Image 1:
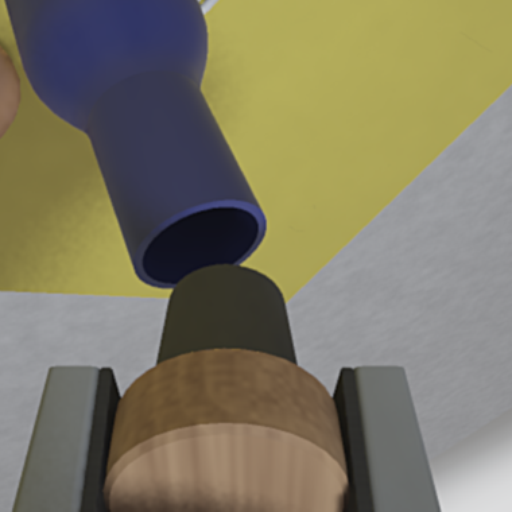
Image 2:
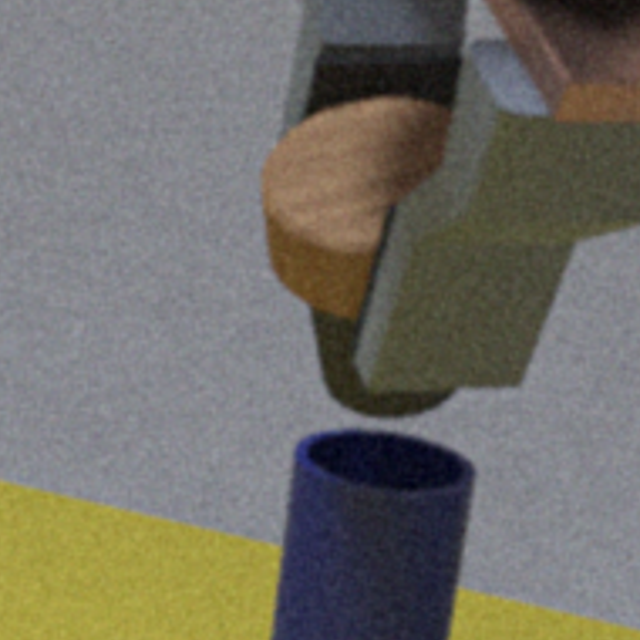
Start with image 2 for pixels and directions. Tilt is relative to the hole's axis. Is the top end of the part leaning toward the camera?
Yes
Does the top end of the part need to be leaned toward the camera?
No
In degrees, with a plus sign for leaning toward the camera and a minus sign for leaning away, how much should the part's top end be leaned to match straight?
-26°
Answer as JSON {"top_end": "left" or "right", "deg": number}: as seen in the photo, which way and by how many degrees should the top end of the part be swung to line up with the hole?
{"top_end": "right", "deg": 9}
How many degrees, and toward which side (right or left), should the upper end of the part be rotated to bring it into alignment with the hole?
9° to the right
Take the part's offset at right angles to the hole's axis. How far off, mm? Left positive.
0.8 mm
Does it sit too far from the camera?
No.
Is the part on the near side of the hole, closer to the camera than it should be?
Yes
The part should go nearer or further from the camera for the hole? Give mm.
Further, 0.9 mm.
